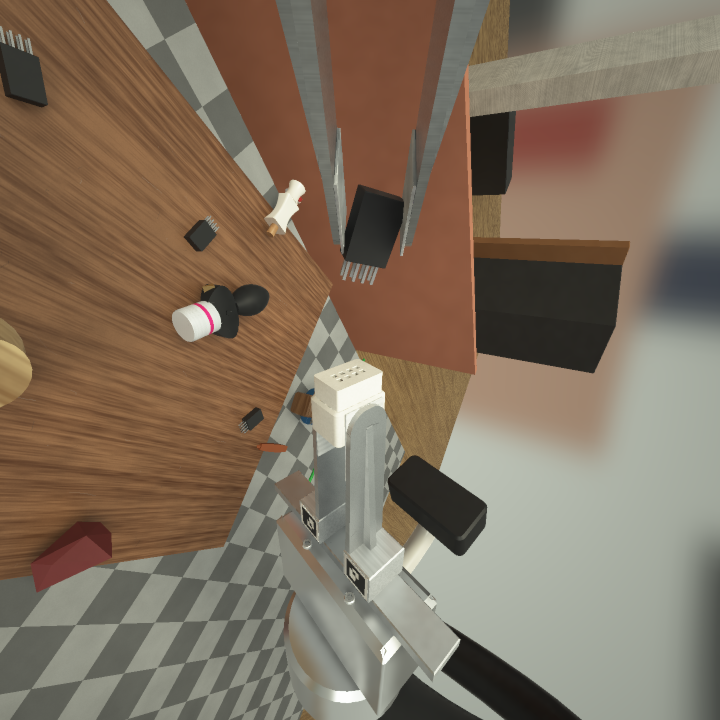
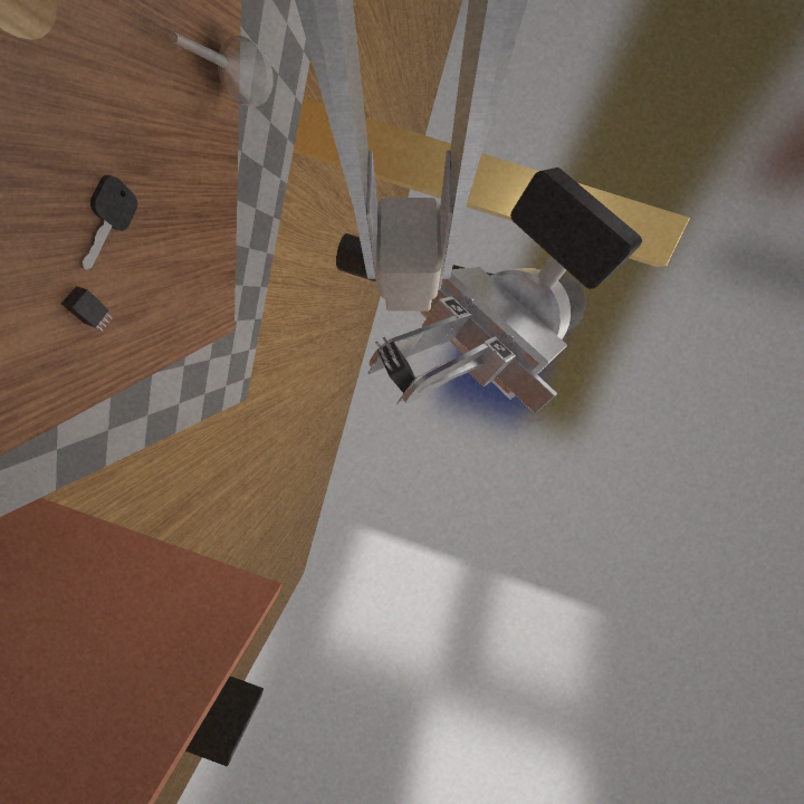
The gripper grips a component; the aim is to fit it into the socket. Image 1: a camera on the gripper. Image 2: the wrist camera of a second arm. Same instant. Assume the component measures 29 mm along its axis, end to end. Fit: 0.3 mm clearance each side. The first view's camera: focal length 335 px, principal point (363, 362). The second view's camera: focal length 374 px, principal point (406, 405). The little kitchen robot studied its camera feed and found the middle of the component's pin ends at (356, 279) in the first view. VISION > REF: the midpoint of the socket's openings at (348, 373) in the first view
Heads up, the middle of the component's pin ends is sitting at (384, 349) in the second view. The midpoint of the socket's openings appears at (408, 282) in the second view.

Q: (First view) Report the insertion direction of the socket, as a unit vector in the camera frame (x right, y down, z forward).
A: [-0.02, 0.89, 0.45]
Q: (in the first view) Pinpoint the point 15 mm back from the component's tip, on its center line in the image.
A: (369, 239)
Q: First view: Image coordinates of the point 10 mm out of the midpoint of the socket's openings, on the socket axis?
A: (348, 348)
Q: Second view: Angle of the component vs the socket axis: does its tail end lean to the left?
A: no
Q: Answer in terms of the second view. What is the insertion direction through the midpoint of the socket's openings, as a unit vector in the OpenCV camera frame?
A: [0.00, -0.26, -0.97]
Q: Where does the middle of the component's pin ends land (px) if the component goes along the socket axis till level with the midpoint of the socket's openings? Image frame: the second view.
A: (379, 312)
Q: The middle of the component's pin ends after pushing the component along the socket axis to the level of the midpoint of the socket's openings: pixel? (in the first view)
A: (355, 356)
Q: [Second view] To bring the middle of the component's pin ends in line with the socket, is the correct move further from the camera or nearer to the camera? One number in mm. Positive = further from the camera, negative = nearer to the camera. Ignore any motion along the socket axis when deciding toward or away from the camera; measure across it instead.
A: 10.6
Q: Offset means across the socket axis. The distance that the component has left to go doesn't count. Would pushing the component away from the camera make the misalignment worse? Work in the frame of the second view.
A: No
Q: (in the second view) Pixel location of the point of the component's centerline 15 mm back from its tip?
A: (396, 365)
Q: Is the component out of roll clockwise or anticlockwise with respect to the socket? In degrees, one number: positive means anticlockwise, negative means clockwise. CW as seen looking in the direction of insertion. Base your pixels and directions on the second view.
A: -23.7
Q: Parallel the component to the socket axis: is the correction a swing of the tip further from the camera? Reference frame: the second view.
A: no
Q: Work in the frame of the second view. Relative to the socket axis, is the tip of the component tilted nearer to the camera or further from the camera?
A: further
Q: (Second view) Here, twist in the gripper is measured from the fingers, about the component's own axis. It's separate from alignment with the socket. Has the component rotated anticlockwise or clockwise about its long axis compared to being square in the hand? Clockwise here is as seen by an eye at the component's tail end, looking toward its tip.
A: anticlockwise
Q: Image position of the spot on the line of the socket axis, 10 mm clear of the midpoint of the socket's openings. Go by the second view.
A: (408, 298)
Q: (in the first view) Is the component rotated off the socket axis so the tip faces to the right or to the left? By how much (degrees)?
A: 16.3° left
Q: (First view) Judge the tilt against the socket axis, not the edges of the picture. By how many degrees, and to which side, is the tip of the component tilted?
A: 16.3° to the left
